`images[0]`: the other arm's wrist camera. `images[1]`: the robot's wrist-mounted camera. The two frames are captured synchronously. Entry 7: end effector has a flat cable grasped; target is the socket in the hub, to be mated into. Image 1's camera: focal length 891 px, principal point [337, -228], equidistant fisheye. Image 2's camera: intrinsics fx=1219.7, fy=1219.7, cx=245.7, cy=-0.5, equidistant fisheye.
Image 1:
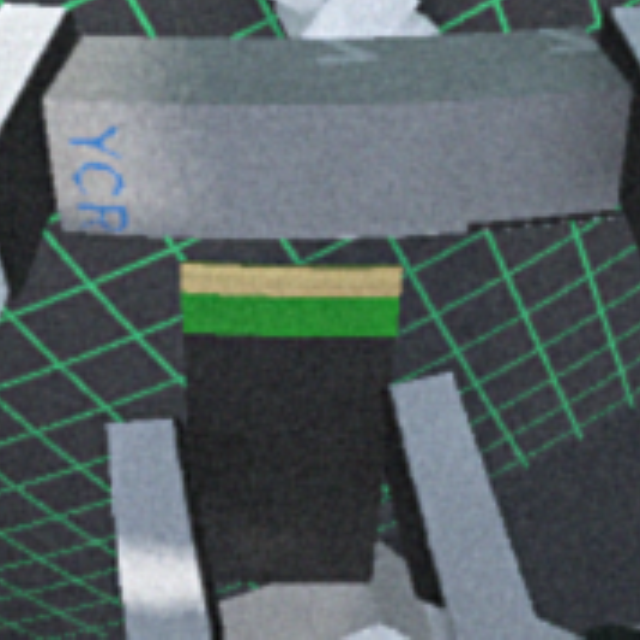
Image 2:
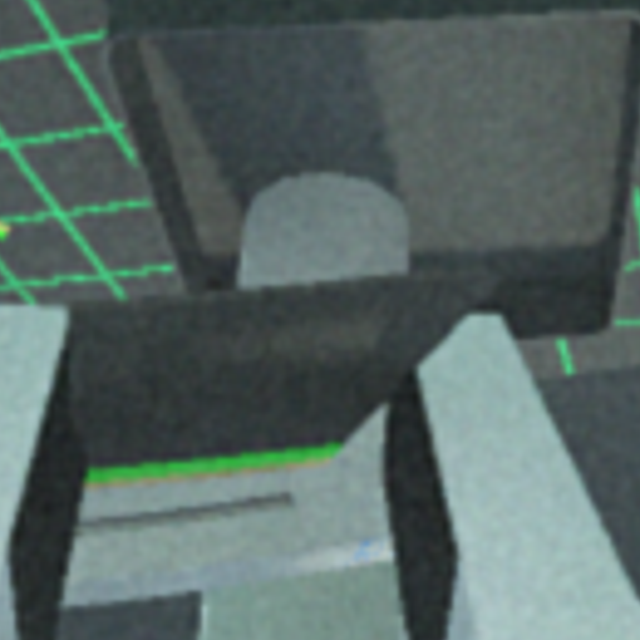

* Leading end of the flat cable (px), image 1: [291, 266]
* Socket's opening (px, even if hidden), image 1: [317, 208]
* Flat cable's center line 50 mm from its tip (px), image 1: [285, 543]
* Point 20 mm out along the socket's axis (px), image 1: [320, 342]
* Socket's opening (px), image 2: [173, 514]
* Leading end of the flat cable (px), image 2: [201, 474]
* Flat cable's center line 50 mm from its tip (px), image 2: [271, 338]
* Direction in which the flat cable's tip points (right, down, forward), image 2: [-0.12, 0.53, 0.84]
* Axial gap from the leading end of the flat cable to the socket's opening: 9.3 mm
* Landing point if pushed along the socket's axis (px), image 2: [199, 496]
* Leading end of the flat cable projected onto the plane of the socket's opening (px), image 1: [289, 200]
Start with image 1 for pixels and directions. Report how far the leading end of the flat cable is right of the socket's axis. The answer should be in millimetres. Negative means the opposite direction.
-3.1
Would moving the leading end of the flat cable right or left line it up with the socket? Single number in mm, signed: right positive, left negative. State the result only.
3.1
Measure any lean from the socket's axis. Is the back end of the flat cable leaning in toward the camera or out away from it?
toward
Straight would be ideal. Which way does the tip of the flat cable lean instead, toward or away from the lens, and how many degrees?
Away from the lens, 5°
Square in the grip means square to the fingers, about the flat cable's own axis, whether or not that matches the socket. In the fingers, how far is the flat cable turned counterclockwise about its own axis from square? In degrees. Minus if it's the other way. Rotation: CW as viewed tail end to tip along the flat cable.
9
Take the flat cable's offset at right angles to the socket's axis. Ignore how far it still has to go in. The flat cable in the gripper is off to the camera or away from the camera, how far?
Away from the camera, 1.8 mm.
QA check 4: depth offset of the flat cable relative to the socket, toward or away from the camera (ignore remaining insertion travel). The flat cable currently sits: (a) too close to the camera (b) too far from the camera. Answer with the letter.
b
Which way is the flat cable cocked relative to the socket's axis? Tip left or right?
Right
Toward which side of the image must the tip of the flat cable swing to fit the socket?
Left
